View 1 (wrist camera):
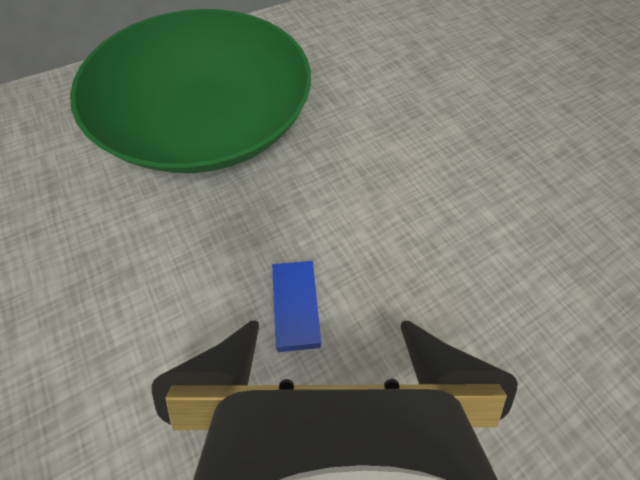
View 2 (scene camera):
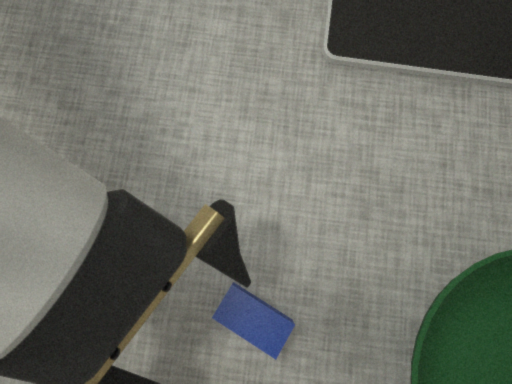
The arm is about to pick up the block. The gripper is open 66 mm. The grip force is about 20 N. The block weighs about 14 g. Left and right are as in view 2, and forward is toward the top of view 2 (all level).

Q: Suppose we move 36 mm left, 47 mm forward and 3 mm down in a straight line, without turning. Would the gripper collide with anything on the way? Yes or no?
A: No
